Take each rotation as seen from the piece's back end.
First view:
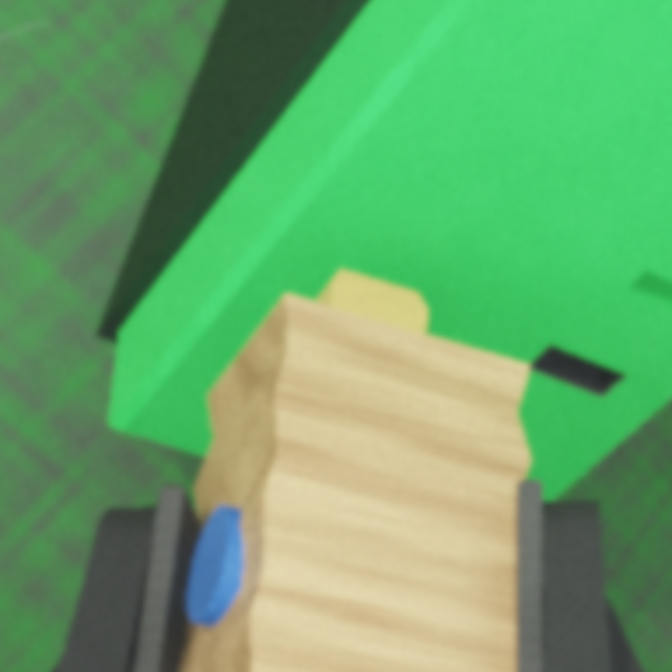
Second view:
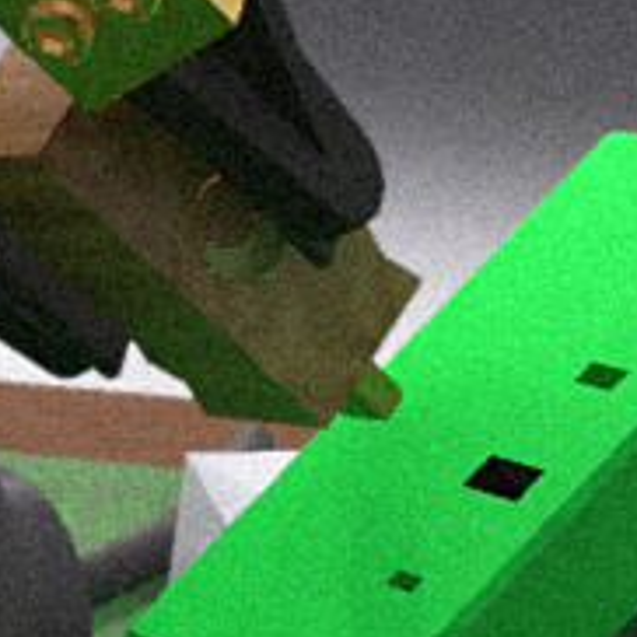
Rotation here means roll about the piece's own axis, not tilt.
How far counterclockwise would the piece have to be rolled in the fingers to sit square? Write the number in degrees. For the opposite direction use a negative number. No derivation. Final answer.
31
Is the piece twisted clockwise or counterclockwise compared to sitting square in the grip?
Clockwise
